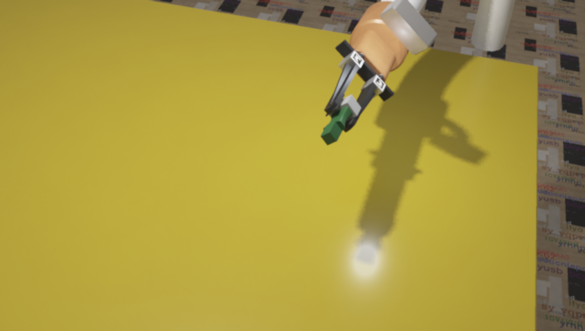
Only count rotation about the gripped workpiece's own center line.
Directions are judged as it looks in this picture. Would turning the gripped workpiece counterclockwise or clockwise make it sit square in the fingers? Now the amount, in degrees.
Counterclockwise, 9°

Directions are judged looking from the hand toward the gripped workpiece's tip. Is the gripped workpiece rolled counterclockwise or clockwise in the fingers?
Counterclockwise

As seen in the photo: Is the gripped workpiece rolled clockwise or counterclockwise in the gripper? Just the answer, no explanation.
Clockwise
